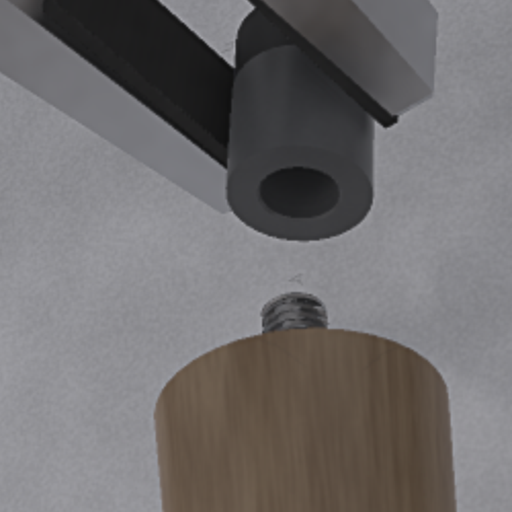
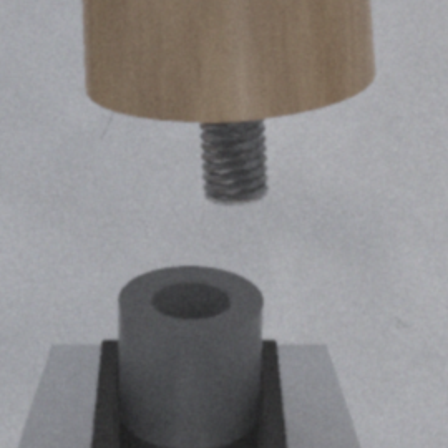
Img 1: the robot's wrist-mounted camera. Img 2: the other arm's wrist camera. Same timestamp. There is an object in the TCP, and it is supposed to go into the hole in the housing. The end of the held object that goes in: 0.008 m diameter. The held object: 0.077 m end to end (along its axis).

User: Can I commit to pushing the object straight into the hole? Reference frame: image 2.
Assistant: No. Tilt the object's rear end 4 deg to the right and 3 deg toward the viewer, pivoting on its leading end. Move the object 5.1 mm to the left and 5.5 mm toward the viewer. Then push it straight in.
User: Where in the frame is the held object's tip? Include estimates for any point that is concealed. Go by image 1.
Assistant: (294, 310)
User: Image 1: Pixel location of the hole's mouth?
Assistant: (299, 195)
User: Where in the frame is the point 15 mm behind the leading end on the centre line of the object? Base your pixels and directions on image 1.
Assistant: (302, 417)
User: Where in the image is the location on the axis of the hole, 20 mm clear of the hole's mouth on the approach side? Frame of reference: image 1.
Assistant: (293, 334)
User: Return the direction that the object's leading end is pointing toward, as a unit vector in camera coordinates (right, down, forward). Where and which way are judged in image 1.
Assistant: [-0.08, -0.85, 0.51]
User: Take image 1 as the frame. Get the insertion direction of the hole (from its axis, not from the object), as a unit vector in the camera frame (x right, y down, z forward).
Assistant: [0.01, -0.86, 0.51]
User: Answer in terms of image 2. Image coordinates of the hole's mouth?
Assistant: (190, 298)
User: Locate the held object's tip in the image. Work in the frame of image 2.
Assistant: (236, 195)
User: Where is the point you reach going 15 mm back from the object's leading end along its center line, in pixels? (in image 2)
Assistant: (229, 74)
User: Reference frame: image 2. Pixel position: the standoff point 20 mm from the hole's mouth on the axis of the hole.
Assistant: (193, 144)
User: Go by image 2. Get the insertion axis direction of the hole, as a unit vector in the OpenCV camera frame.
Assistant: [-0.01, 0.91, 0.41]
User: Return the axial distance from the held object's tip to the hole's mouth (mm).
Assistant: 11.3
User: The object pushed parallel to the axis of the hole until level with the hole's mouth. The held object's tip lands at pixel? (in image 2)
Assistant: (233, 278)
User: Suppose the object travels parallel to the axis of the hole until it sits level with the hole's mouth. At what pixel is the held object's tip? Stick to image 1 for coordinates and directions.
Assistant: (297, 235)
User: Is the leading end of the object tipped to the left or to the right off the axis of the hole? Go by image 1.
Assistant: left
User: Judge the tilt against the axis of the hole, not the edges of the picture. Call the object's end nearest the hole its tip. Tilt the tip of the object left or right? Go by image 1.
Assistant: Right
